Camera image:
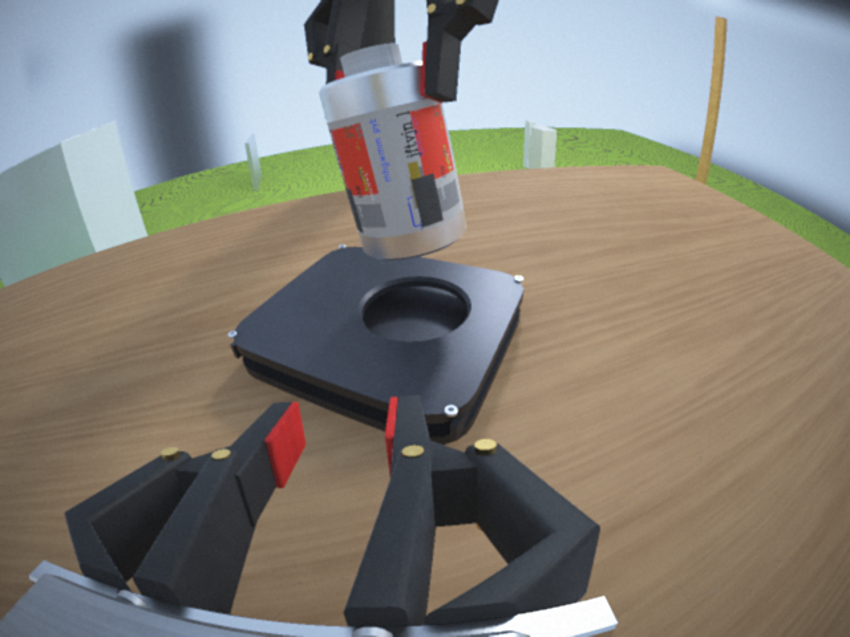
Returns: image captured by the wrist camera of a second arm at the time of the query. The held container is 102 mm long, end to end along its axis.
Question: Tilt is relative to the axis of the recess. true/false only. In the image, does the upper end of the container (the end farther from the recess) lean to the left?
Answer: true
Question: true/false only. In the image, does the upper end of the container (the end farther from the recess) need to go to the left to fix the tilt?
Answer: false
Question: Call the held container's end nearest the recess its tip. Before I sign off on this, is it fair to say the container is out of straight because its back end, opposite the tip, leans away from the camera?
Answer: Yes
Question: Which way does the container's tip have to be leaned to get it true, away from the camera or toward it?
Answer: Away
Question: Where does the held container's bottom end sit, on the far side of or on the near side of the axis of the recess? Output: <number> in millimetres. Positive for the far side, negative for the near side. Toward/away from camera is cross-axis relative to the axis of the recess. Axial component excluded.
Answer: +18.0
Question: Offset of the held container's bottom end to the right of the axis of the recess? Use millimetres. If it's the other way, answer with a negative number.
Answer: +2.7
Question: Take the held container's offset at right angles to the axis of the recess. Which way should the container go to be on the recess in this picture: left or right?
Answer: left
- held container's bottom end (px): (415, 238)
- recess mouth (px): (414, 305)
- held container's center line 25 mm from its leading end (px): (404, 194)
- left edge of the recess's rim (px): (361, 308)
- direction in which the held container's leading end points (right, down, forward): [0.21, 0.83, 0.52]
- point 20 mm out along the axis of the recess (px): (412, 273)
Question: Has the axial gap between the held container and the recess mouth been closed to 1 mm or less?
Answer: no
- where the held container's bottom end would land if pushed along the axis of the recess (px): (418, 287)
